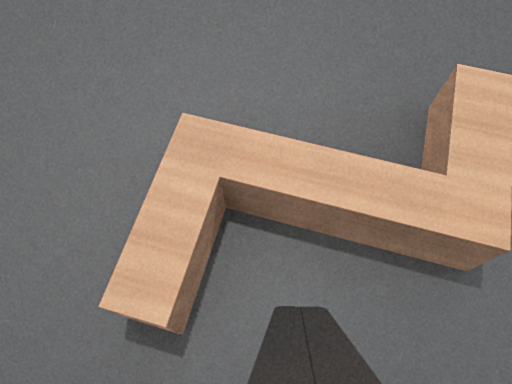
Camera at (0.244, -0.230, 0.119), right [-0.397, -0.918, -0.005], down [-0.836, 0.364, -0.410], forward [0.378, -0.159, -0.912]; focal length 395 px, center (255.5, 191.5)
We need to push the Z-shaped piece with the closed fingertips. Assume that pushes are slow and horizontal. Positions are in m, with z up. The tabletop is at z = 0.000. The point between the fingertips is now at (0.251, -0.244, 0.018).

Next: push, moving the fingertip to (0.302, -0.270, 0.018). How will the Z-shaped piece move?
It slides, and turns clockwise by about 15° (seen from above).

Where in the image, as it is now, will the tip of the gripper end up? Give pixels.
(302, 120)

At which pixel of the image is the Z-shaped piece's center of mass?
(326, 193)
